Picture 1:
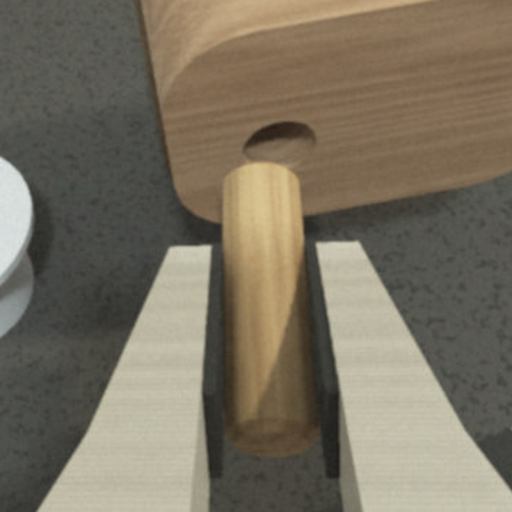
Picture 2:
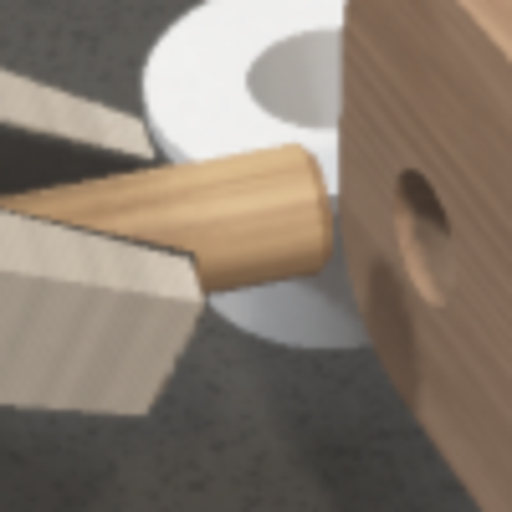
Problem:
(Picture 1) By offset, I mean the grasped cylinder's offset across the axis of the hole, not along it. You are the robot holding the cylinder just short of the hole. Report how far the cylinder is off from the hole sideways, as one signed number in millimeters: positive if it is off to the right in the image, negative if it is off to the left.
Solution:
-3 mm
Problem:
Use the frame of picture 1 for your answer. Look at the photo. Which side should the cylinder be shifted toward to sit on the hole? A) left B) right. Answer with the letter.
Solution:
B
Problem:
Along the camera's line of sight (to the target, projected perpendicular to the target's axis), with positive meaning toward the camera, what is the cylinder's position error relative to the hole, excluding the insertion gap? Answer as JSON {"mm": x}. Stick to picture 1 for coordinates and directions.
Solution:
{"mm": 3}
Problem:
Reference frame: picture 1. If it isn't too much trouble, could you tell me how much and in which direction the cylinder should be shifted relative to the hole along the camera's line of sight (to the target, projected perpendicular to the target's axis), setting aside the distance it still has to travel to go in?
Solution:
3 mm away from the camera
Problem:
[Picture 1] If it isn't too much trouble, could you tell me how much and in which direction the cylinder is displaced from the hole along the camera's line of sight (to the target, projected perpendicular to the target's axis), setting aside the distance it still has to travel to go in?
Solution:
3 mm toward the camera
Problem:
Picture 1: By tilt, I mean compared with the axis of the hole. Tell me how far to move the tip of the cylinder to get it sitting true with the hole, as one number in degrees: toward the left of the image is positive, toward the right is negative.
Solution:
11°
